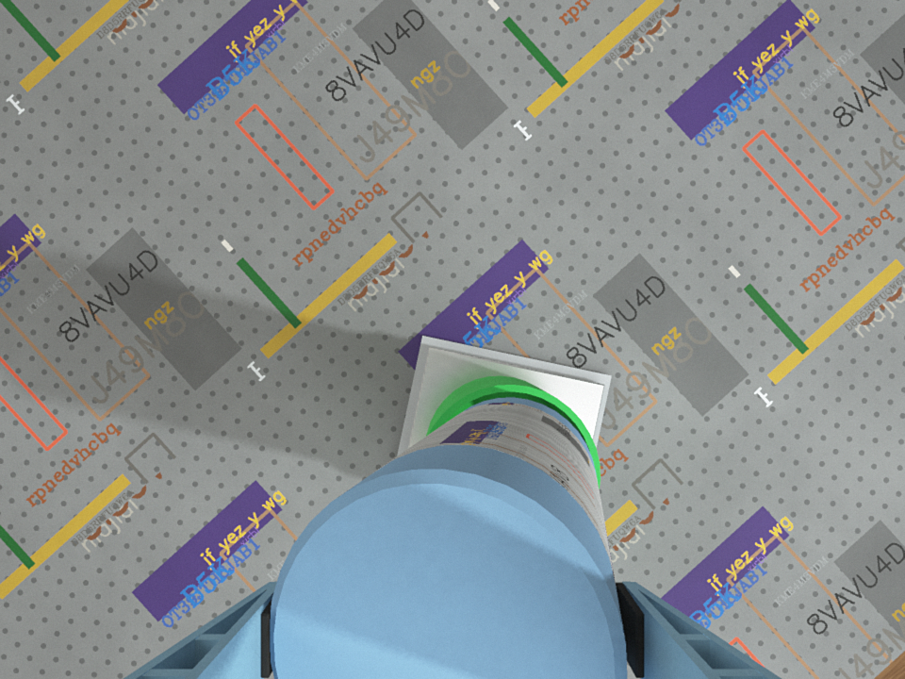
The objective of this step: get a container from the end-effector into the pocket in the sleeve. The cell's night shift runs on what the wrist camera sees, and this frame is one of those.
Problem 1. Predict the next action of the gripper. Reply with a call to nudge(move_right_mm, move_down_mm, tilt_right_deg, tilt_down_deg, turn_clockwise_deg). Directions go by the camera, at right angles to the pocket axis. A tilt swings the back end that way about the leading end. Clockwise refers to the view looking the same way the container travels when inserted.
nudge(0.3, 0.0, 11, 0, 0)
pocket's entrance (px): [509, 475]
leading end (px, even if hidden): [510, 480]
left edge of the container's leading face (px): [434, 477]
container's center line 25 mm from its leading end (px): [503, 498]
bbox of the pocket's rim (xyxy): [425, 392, 593, 559]
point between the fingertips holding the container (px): [452, 610]
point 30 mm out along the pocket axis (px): [517, 495]
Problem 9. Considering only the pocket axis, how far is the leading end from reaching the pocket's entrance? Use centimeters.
Can't tell exactly from nearly end-on: about 0.00 to 1.20 cm. A side view would help.
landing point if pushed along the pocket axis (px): [508, 475]
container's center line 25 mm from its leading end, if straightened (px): [518, 498]
